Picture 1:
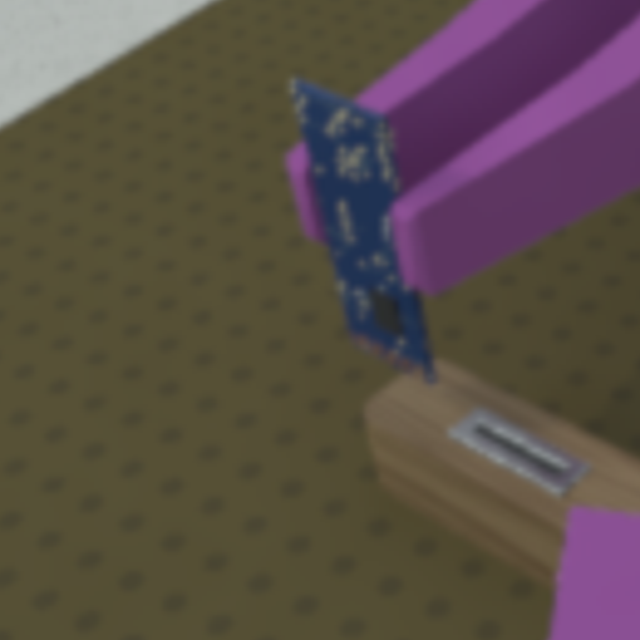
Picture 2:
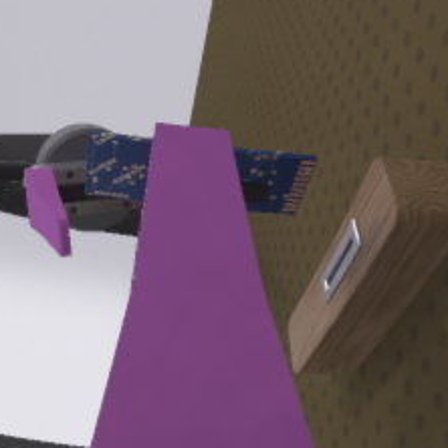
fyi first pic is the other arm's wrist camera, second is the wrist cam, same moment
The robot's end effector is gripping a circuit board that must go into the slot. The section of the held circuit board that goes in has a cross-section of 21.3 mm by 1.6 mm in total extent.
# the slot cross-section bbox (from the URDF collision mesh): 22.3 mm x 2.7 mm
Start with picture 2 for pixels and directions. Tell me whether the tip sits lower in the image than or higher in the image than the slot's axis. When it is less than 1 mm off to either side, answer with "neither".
higher
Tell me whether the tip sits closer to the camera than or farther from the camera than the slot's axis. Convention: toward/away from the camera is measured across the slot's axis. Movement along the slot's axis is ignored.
closer
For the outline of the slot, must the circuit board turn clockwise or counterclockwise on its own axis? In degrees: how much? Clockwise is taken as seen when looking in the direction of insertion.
0 deg
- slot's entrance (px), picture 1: (518, 447)
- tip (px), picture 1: (393, 363)
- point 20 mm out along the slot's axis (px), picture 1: (507, 369)
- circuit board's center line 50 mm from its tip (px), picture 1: (344, 132)
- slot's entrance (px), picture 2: (338, 262)
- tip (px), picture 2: (305, 186)
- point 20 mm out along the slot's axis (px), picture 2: (270, 260)
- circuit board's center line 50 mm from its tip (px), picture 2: (111, 166)
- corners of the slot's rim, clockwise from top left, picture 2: (350, 235), (352, 242), (326, 288), (325, 280)
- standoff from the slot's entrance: 15.6 mm
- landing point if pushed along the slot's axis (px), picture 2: (360, 190)
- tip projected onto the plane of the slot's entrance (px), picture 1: (406, 423)
